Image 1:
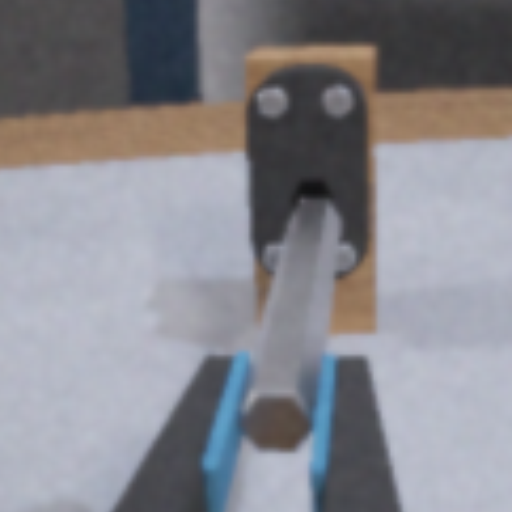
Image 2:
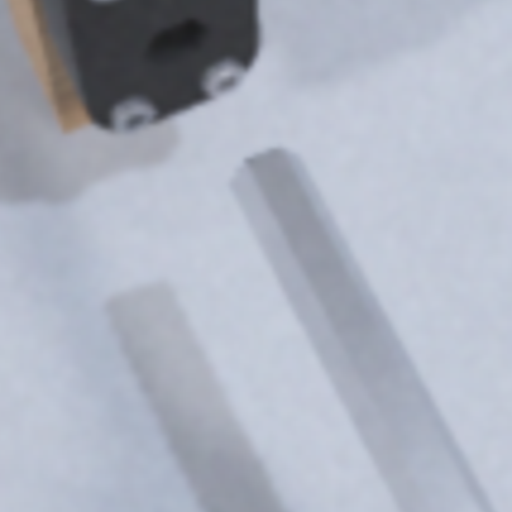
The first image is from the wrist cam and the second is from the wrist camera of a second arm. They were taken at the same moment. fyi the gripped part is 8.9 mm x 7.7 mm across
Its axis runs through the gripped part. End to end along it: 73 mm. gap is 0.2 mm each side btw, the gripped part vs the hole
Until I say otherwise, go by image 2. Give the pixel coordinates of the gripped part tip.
(262,166)
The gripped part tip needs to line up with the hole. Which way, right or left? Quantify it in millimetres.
left, 2.2 mm
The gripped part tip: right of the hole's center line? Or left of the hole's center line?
right
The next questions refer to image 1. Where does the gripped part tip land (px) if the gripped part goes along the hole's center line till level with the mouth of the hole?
(321,190)
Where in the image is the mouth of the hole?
(312,200)
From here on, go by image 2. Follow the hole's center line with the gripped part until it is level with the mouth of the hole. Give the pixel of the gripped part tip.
(189,28)
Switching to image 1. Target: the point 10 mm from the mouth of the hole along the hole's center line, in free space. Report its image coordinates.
(309,215)
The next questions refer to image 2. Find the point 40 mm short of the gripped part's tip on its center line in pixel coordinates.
(424,469)
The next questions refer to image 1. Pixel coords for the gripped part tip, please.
(315,220)
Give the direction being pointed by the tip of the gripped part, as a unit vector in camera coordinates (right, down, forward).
[0.00, -0.32, 0.95]
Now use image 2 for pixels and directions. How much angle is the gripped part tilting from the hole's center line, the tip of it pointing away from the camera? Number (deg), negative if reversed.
-0.8
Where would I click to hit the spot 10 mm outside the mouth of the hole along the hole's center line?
(210,108)
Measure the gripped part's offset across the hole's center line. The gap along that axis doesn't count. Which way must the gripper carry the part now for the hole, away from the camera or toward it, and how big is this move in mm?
Away from the camera, 1.6 mm.
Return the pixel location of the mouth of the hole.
(176,43)
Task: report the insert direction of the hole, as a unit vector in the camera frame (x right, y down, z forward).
[-0.45, -0.73, 0.52]
